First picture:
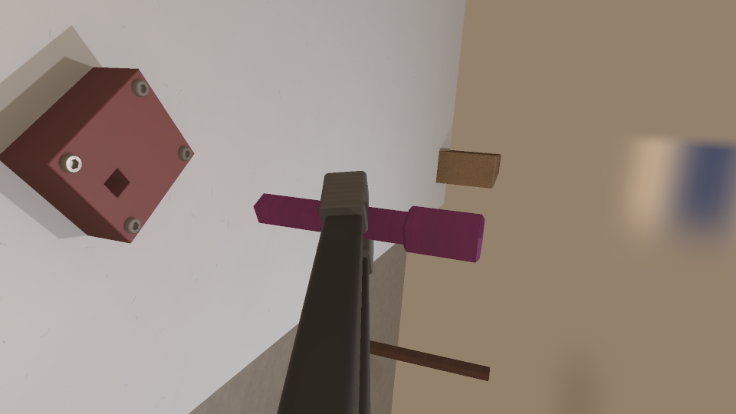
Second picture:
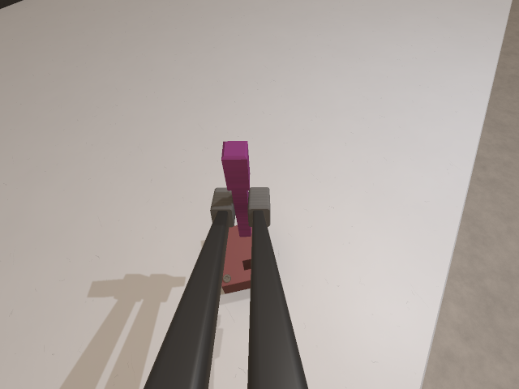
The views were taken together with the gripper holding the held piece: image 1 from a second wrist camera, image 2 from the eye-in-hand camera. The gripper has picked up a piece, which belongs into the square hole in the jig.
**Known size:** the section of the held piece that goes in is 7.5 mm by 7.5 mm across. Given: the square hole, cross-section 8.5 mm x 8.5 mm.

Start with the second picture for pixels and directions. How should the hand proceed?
Turn the piece 13° counterclockwise, as seen from its tail end. Move the piece 1 mm left and 1 mm away from the camera. Then guide it straight in.
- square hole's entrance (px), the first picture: x=117, y=183
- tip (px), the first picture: x=261, y=207
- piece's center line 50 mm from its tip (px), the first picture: x=398, y=227
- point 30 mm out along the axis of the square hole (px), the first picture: x=179, y=191
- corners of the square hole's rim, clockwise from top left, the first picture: x=117, y=167, x=130, y=182, x=117, y=198, x=104, y=183
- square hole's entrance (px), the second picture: x=248, y=264
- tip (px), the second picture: x=245, y=231
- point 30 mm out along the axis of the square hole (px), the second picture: x=246, y=251
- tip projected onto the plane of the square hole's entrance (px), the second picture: x=249, y=265
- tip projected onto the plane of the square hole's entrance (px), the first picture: x=117, y=187
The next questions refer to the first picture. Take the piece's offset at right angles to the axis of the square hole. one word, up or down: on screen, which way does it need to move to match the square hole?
up
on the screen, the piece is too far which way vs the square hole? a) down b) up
a
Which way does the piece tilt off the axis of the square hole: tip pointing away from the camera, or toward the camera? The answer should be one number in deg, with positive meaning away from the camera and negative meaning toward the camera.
0
